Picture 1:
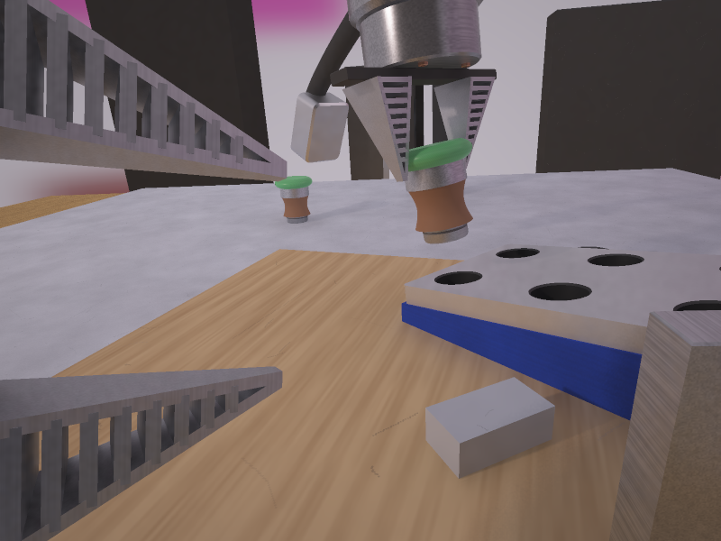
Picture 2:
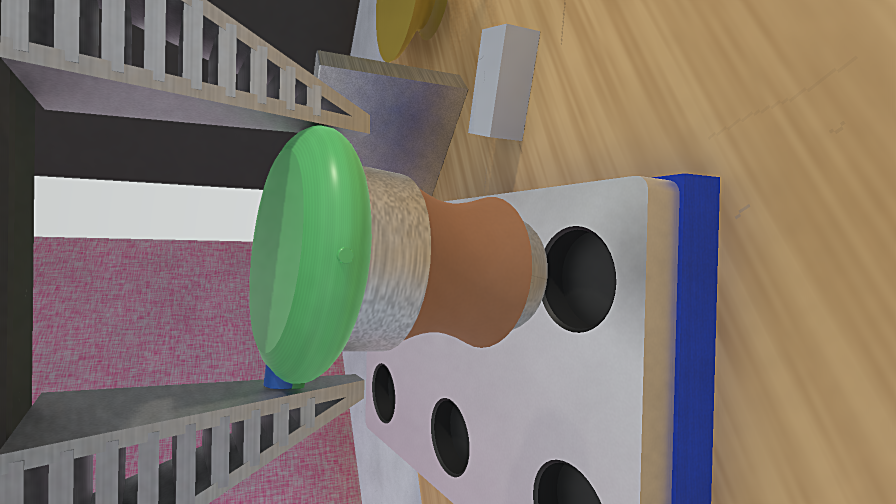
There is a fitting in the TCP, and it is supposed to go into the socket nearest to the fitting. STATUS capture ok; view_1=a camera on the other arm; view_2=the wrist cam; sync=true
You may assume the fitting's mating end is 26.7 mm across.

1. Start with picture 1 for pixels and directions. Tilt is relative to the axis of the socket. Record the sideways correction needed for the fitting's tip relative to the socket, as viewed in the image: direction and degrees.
Left, 5°

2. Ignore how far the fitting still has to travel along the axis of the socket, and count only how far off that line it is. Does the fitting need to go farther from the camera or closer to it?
Closer to the camera, by 2 mm.

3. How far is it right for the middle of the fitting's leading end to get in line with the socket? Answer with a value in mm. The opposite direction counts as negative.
5

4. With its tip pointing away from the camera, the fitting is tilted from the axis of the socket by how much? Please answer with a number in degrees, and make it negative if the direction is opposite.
3

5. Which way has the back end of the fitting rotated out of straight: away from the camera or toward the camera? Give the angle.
Toward the camera, 3°
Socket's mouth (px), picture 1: (458, 277)
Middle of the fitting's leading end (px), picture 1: (446, 237)
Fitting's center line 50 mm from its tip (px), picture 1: (430, 154)
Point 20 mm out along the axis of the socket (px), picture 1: (455, 245)
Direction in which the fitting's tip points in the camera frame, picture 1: [0.23, 0.94, 0.26]
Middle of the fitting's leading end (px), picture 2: (509, 274)
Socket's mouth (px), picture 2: (573, 279)
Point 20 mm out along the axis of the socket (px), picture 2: (515, 280)
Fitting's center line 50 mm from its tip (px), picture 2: (299, 252)
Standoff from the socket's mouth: 25 mm
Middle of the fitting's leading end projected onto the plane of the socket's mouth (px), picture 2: (586, 273)
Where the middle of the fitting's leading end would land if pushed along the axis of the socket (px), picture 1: (450, 277)
